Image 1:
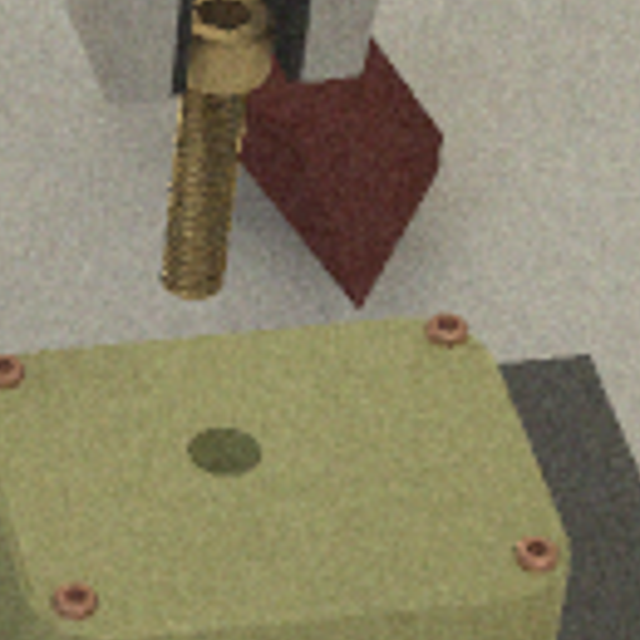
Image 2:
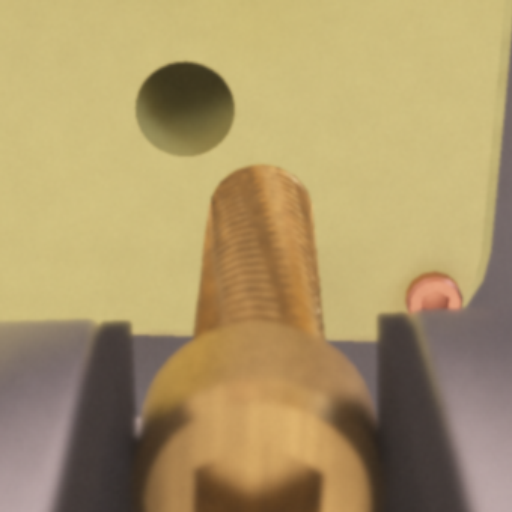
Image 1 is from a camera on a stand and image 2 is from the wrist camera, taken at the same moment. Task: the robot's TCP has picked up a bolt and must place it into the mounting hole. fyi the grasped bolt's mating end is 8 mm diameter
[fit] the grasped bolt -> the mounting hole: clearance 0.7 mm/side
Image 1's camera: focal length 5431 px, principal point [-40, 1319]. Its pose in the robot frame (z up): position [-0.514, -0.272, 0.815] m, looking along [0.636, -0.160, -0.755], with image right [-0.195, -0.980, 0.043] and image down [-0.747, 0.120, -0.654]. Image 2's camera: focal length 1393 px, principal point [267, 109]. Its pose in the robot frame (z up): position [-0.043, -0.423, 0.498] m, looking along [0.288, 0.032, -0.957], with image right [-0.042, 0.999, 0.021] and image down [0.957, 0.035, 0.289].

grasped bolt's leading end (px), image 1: [192, 281]
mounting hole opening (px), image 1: [225, 451]
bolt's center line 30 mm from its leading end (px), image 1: [215, 77]
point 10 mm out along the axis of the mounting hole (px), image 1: [231, 389]
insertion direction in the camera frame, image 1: [-0.04, 0.65, 0.75]
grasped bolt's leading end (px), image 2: [260, 211]
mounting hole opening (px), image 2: [185, 109]
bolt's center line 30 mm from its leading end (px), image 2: [258, 411]
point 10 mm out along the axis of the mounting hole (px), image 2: [181, 142]
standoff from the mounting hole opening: 28.0 mm
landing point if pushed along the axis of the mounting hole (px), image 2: [255, 104]
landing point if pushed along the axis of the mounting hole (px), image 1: [175, 460]
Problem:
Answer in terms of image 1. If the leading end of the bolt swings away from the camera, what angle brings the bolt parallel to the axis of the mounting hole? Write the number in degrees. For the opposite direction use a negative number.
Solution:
0
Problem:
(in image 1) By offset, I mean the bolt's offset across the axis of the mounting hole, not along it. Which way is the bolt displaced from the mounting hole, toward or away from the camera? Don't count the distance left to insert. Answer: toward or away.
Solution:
toward
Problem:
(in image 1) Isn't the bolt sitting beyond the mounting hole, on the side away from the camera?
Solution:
No
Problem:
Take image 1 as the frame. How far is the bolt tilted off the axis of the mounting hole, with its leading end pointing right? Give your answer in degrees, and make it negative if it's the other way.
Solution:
-1
